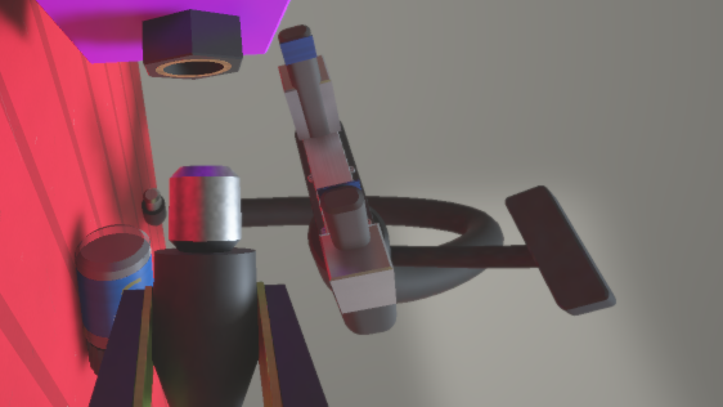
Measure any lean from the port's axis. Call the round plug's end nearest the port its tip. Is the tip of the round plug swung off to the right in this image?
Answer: Yes.

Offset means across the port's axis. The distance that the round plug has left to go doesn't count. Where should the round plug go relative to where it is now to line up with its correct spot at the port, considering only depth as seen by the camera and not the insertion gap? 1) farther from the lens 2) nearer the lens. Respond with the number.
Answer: 1

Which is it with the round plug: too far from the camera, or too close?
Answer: Too close to the camera, 13.2 mm.

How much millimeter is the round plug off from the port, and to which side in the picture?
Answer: 1.1 mm to the right

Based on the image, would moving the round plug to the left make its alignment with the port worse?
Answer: No

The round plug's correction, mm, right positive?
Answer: -1.1 mm
